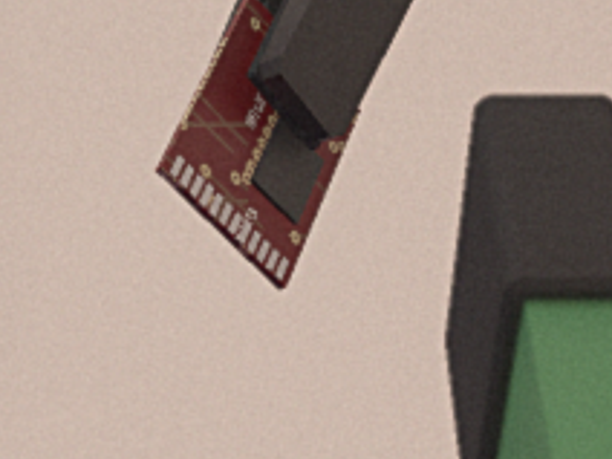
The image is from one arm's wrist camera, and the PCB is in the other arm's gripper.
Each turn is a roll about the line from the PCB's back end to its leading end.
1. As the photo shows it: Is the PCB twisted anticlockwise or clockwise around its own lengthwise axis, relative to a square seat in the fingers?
Anticlockwise
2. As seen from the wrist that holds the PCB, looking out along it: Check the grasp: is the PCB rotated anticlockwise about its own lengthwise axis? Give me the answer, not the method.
No
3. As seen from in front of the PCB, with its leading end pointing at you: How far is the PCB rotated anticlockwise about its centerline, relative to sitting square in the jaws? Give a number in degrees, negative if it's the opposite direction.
6
